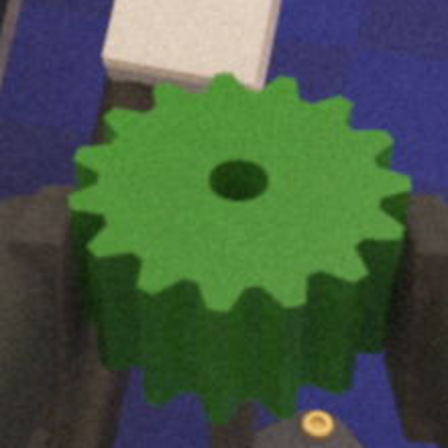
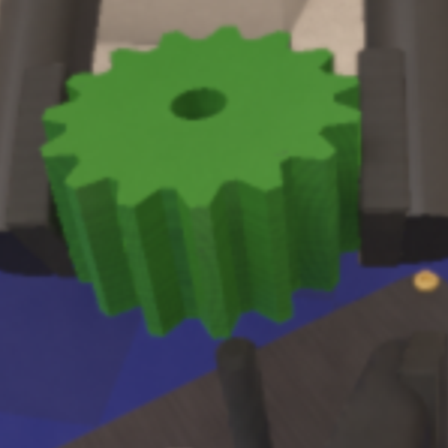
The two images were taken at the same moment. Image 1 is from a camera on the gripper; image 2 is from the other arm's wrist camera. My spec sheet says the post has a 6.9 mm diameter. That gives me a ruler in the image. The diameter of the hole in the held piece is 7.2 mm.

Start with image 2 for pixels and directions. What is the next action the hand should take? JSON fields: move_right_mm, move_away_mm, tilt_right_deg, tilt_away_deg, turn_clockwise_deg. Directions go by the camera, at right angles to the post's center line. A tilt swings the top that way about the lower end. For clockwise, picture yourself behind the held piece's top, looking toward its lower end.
{"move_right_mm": 0.0, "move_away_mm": -0.1, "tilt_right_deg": 0, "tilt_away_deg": 0, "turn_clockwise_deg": 0}
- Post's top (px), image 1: [233, 403]
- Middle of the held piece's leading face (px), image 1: [235, 295]
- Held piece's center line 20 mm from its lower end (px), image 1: [238, 185]
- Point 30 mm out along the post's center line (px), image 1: [236, 263]
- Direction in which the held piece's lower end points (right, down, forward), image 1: [0.03, 0.70, 0.71]
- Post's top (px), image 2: [235, 346]
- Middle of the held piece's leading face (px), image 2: [216, 230]
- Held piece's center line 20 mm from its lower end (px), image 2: [199, 109]
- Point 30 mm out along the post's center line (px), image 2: [211, 195]
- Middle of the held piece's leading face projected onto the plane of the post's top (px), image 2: [235, 346]
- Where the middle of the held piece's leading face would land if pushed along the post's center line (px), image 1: [233, 403]
